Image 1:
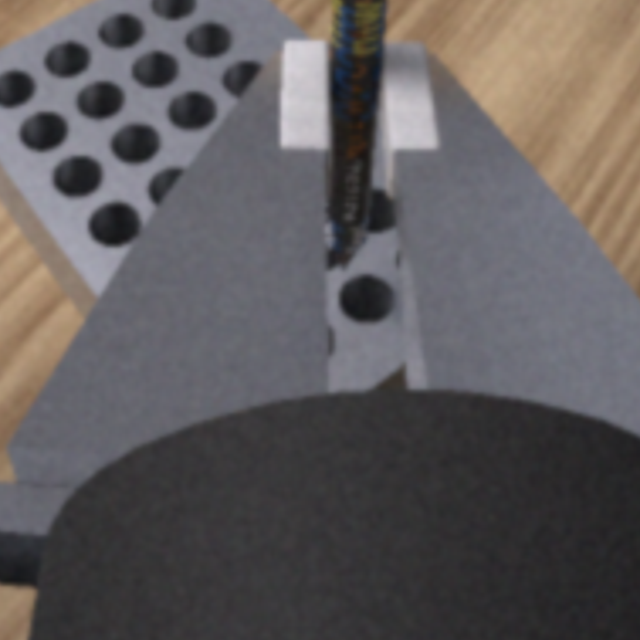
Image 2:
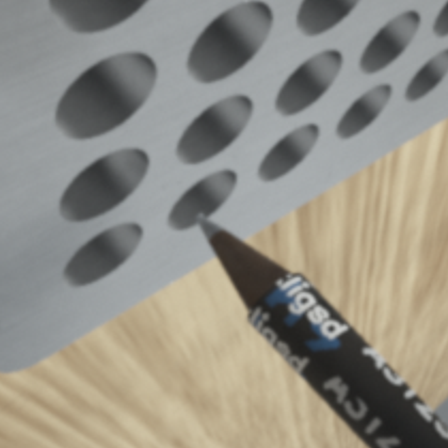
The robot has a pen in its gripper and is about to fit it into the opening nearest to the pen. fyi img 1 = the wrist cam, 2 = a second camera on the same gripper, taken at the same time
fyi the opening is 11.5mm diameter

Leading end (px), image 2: (197, 216)
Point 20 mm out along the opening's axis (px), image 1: (371, 248)
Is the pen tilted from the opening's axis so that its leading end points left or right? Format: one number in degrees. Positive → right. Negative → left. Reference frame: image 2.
0.0
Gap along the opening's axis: 9.7 mm
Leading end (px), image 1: (343, 268)
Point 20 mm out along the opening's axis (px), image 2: (227, 313)
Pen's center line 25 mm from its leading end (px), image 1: (347, 198)
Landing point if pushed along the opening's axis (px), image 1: (342, 292)
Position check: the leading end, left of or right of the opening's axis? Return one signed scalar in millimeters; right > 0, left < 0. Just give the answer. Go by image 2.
+5.0
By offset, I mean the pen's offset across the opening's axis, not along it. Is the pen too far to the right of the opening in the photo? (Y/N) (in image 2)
Y
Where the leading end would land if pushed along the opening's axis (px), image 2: (138, 154)
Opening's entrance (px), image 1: (366, 299)
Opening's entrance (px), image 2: (105, 185)
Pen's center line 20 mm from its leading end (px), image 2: (320, 344)
